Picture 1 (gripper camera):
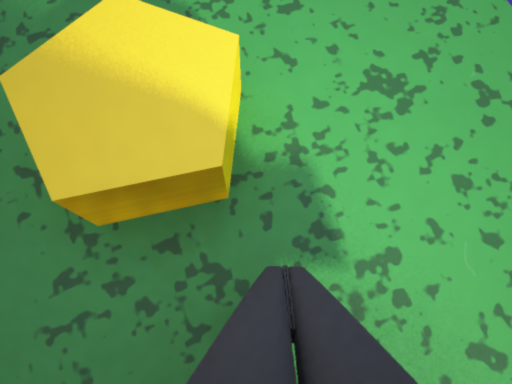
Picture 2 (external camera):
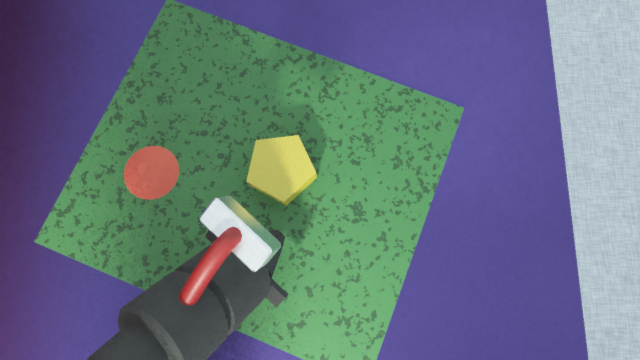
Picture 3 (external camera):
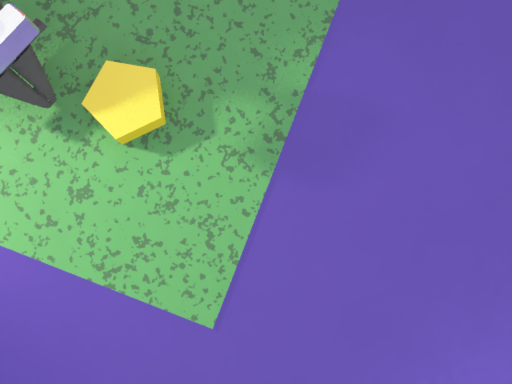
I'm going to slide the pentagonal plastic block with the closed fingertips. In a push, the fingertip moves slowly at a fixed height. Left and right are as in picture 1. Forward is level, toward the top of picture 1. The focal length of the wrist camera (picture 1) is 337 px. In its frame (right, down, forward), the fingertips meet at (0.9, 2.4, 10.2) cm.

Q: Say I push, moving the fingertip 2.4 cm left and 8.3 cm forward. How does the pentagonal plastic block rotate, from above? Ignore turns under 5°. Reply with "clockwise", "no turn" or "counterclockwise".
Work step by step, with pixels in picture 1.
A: The push goes from (284, 271) to (215, 49).
In picture 1, it goes mostly up.
The center of mass is at (141, 113). Projected to the push's height, it's at (143, 117).
The push's line passes right of the center of mass.
Pushing up, right of the center of mass, turns it counterclockwise.
Answer: counterclockwise

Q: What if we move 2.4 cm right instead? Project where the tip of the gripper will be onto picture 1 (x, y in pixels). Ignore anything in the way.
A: (364, 271)

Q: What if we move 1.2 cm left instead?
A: (244, 271)

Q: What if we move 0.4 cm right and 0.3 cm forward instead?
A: (298, 261)

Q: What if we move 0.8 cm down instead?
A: (282, 274)

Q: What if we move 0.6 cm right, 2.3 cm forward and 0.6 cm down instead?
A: (299, 205)
